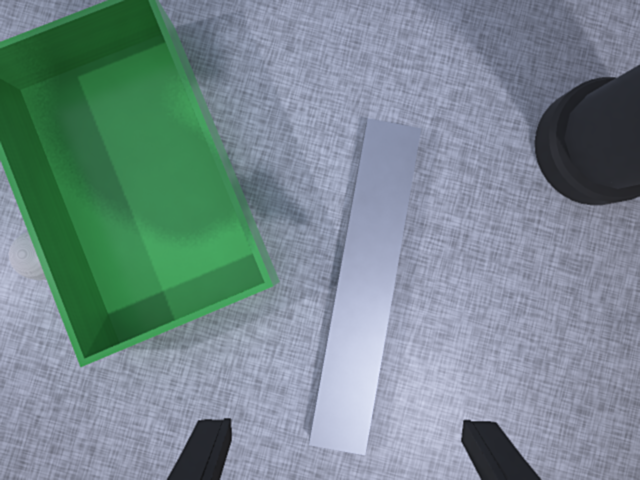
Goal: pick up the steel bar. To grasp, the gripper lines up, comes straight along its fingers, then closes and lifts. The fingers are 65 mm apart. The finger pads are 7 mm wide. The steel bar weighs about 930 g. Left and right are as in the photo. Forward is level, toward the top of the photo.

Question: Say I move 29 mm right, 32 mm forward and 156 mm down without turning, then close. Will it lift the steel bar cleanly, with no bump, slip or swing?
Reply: Yes

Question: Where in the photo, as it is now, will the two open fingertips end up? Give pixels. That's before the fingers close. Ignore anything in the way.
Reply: (322, 280) and (413, 281)

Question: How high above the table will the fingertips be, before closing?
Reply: 6 mm

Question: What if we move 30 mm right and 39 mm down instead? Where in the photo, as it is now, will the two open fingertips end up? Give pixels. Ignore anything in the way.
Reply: (331, 381) and (496, 382)
